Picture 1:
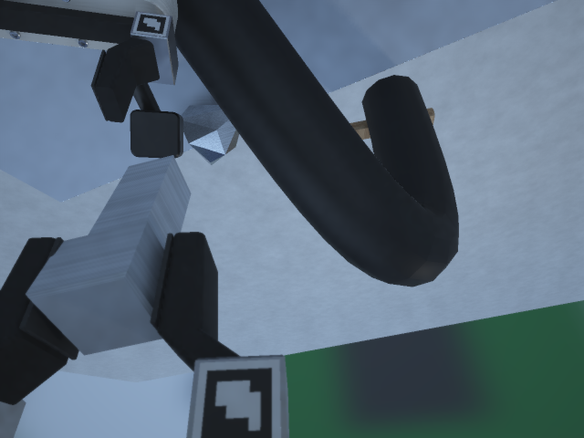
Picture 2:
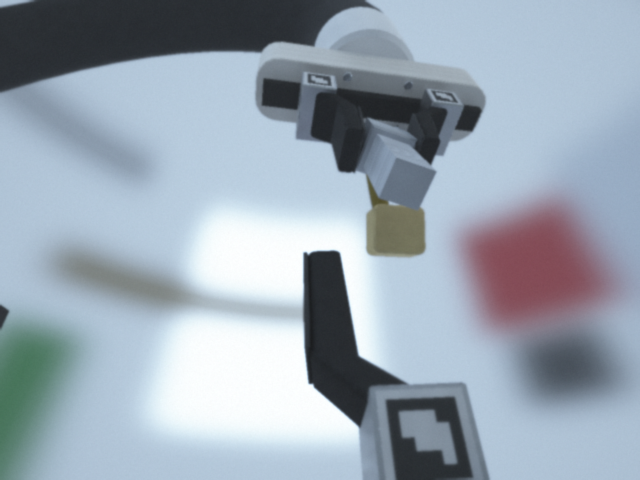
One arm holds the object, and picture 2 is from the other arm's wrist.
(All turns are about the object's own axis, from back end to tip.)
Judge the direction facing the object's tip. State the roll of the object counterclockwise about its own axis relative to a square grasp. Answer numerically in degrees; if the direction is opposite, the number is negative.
-12

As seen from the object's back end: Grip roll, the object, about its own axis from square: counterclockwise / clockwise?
Counterclockwise

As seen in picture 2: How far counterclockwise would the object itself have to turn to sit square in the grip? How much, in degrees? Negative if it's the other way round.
+12

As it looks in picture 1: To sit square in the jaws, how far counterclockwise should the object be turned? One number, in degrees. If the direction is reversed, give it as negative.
-12
